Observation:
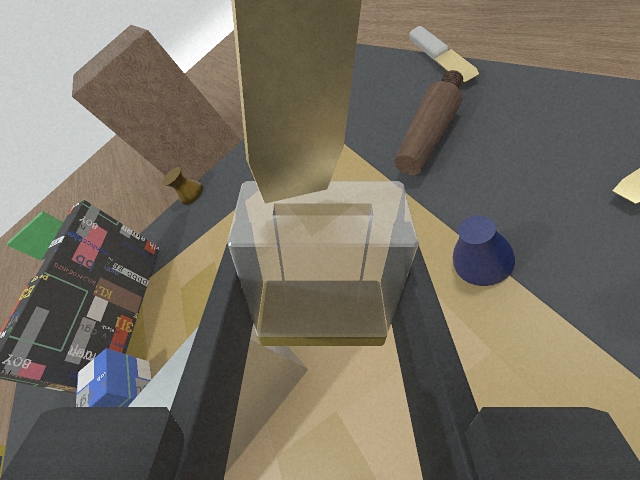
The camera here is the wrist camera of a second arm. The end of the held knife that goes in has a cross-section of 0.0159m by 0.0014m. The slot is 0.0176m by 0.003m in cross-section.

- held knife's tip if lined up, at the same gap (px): (323, 197)
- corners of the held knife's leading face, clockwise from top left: (263, 201), (325, 187), (327, 189), (264, 203)
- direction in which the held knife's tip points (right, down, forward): [-0.07, 0.74, 0.67]
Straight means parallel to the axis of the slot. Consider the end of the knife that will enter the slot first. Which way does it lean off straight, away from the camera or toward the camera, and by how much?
Toward the camera, 6°
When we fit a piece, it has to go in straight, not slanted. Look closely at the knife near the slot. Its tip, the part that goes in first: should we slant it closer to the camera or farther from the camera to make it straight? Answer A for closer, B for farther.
B
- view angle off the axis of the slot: 47°
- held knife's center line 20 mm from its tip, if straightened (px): (288, 74)
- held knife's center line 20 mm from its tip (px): (299, 69)
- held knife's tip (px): (296, 195)
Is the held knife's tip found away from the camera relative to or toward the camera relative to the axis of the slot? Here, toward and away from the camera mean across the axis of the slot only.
away
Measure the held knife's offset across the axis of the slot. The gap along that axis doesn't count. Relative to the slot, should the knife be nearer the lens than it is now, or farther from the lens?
Nearer
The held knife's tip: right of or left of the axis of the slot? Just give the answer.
left
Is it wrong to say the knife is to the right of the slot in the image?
Yes
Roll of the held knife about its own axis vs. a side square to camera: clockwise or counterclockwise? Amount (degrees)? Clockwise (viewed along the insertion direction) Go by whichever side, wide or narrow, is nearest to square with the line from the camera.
counterclockwise, 24°
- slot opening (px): (322, 209)
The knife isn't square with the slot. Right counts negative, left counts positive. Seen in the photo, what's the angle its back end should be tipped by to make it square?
4°
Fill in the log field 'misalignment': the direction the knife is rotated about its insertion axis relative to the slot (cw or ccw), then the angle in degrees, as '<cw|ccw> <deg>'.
ccw 27
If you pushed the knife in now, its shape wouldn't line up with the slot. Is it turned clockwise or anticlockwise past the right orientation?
It's turned anticlockwise past it.
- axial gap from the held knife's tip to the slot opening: 2.8 mm
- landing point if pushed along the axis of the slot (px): (297, 207)
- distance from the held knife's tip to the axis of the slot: 4.6 mm
